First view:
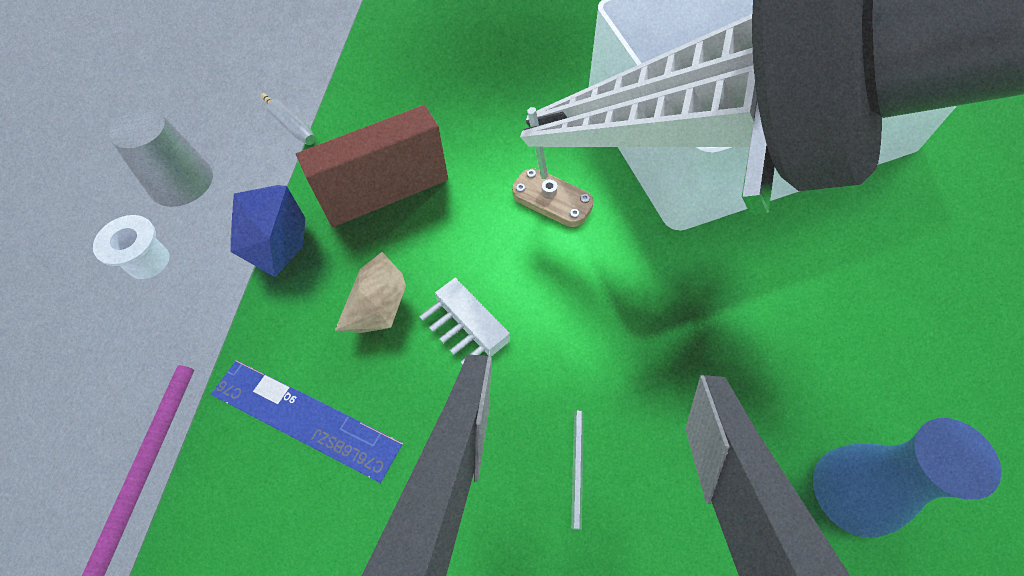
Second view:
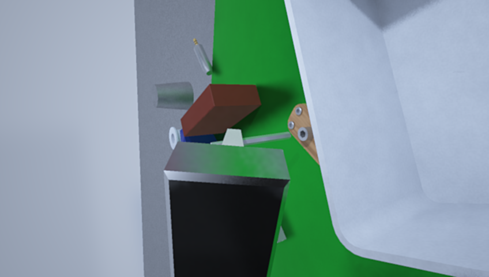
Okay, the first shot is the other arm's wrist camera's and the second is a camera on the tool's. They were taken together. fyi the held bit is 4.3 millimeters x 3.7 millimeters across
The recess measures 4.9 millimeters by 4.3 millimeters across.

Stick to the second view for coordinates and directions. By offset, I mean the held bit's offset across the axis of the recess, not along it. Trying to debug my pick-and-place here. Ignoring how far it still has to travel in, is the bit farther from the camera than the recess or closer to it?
Farther
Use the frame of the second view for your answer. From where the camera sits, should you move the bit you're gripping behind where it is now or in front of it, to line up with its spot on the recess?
In front
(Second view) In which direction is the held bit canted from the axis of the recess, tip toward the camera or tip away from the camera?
Toward
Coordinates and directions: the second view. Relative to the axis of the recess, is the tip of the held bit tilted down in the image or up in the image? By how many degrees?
Up, 1 degree
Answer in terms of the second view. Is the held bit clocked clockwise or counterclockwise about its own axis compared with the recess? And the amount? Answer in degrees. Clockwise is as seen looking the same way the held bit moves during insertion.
Can't tell exactly from this view: probably between 1 degree counterclockwise and 35 degrees counterclockwise. I'd look again from closer, or from another side.
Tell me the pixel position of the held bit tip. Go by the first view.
[544, 176]
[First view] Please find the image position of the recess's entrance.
[549, 185]
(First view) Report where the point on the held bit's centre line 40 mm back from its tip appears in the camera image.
[534, 124]
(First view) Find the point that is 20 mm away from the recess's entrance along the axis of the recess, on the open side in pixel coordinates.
[550, 160]
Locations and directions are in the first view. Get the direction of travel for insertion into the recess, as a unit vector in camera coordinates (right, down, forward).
[0.02, 0.48, 0.88]
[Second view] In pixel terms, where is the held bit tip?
[289, 135]
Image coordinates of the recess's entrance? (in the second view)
[302, 134]
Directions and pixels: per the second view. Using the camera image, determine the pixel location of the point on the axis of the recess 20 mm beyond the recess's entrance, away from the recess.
[277, 137]
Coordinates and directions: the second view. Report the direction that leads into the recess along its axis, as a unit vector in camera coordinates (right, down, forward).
[0.83, -0.10, 0.55]
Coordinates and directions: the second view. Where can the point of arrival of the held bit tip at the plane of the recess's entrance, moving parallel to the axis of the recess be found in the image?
[299, 134]
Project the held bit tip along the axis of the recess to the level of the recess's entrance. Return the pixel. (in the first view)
[544, 186]
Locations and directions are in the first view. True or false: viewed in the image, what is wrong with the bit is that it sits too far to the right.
False
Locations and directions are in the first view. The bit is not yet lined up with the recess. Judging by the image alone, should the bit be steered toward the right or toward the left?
Toward the right
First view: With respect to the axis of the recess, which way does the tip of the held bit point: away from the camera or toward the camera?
Away
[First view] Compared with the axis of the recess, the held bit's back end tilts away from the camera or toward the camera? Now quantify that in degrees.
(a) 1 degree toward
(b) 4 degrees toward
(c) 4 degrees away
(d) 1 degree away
b
